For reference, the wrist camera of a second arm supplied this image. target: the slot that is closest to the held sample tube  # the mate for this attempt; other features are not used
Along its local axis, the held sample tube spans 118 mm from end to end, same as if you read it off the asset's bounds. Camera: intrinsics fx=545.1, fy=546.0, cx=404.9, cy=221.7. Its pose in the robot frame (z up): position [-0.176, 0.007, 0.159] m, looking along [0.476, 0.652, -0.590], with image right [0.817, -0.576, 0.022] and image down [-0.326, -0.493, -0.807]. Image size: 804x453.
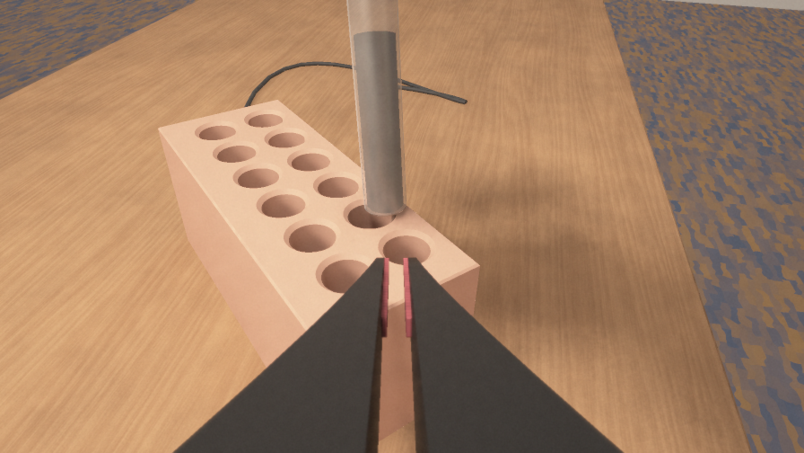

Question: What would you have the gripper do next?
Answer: Tilt the held sample tube's tail end 3° right and 7° closer to the camera, pivoting on its lower end. Move the held sample tube 6 mm left and 2 mm closer to the camera. Then push it straight in.
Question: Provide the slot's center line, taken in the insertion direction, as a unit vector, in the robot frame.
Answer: [0.00, 0.00, -1.00]
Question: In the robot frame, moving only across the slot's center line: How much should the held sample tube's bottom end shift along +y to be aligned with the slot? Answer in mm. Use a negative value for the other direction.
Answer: 2
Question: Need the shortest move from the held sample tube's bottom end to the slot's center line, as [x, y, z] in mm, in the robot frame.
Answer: [-6.3, 1.7, 0.0]
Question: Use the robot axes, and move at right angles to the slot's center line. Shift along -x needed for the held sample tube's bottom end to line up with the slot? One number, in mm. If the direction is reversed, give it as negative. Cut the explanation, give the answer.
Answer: 6
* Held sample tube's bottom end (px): (385, 207)
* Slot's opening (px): (369, 212)
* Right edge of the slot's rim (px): (391, 212)
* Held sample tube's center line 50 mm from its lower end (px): (377, 80)
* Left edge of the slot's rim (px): (347, 213)
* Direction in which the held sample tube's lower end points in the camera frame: [0.04, 0.87, 0.48]
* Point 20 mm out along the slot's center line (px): (368, 168)
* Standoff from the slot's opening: 1 mm
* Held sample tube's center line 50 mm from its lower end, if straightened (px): (385, 86)
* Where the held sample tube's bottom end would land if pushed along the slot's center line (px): (385, 209)
